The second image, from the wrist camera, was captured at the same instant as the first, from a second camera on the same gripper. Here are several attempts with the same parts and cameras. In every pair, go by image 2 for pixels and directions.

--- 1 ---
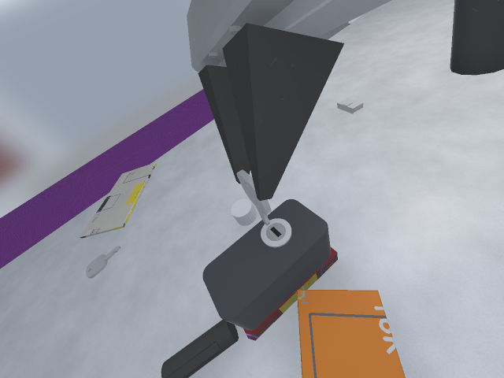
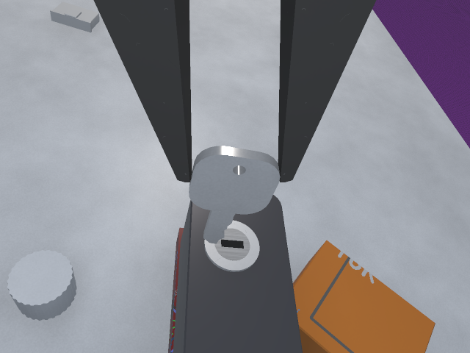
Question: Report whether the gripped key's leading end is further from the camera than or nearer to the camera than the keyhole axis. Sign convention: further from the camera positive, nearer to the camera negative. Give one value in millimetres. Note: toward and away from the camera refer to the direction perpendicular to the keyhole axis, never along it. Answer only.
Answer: -3.4

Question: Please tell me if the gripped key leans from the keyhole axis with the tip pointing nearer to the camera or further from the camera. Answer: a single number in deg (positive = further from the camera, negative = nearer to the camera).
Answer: -2

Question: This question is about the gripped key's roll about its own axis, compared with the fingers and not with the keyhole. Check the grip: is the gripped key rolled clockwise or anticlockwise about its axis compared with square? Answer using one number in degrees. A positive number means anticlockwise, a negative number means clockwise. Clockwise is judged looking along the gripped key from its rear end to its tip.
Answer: 1

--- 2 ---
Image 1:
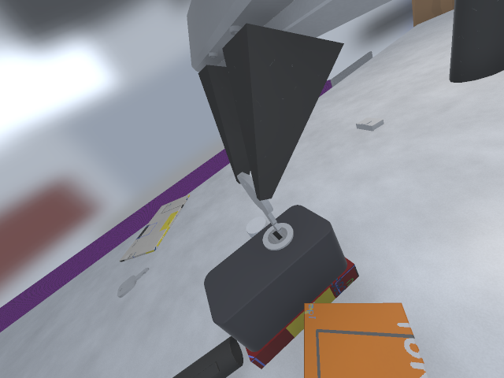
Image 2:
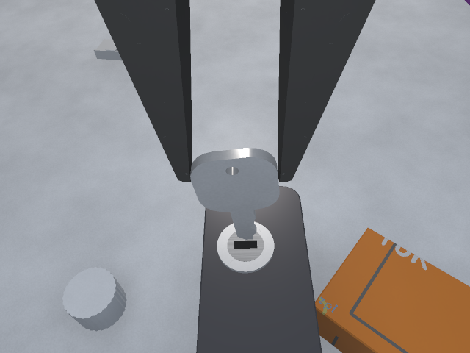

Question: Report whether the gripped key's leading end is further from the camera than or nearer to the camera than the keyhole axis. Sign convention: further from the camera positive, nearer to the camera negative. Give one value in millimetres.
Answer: 2.6

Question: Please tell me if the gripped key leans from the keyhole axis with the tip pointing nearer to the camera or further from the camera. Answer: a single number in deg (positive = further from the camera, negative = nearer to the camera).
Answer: 0

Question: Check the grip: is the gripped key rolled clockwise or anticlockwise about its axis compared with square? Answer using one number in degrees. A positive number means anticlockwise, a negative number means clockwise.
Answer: 0

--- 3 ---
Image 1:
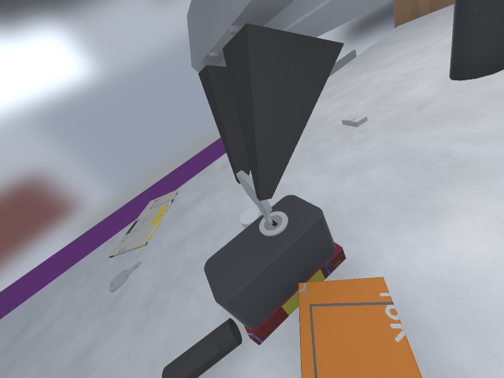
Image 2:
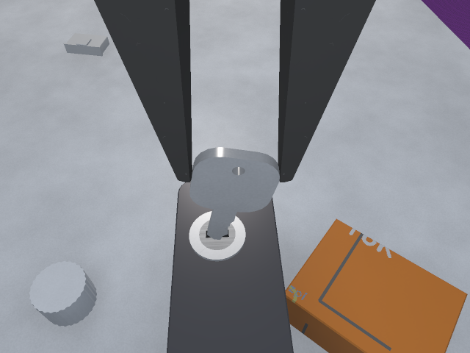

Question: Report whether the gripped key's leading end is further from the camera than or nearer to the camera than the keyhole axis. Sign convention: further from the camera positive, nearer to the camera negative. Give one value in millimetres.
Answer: -1.8

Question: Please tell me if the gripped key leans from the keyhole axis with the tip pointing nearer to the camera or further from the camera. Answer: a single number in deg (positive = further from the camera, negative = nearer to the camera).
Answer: 2

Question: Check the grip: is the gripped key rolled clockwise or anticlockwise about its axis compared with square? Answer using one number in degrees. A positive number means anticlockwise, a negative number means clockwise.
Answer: 0

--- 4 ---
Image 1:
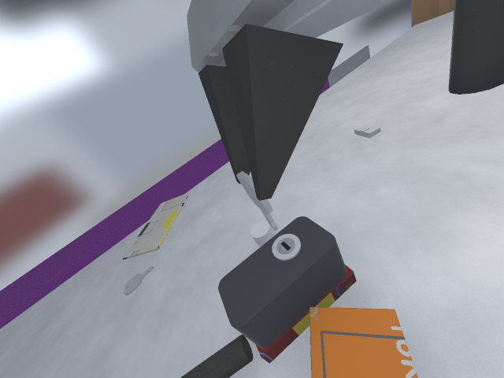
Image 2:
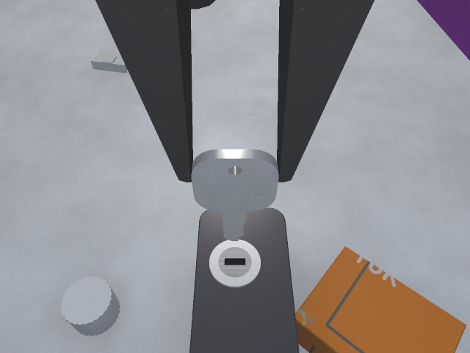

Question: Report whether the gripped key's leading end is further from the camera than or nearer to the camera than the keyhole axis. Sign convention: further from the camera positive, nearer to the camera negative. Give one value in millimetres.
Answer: 0.0

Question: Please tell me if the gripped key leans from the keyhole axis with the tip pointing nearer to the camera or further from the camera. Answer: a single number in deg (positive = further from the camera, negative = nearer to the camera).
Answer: 0

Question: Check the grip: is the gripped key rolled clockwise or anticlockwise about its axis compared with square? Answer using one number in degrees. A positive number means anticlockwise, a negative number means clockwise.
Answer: 0

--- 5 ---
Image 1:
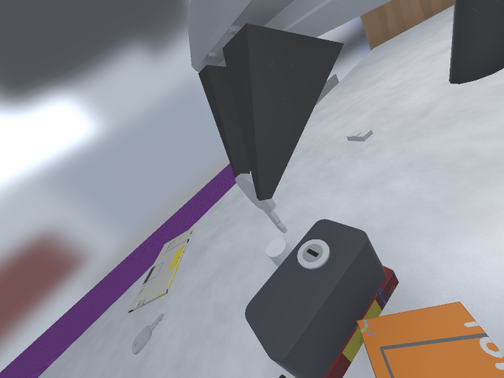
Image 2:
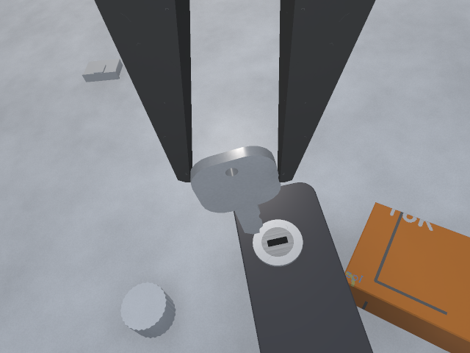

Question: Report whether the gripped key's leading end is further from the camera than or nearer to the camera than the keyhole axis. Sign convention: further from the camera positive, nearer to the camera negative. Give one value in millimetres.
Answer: -4.4

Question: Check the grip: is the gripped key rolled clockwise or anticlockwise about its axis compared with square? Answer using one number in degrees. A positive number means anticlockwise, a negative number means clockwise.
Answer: 9
